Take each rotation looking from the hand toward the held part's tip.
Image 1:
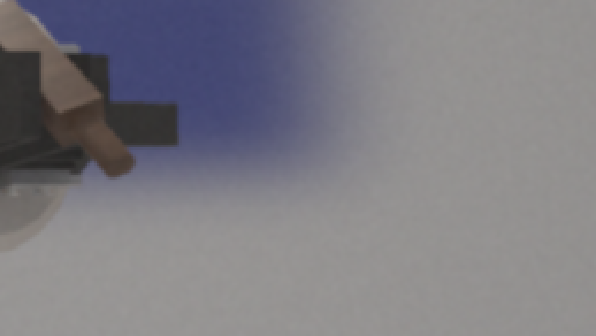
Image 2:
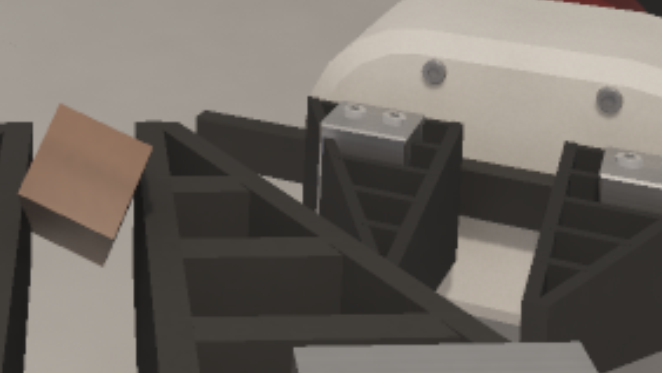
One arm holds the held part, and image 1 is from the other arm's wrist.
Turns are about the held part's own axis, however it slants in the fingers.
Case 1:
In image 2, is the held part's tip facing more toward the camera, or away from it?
away
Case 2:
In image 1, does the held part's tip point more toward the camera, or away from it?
toward
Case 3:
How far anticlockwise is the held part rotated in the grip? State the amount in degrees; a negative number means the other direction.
-24.7
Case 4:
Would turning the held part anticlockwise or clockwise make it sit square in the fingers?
anticlockwise
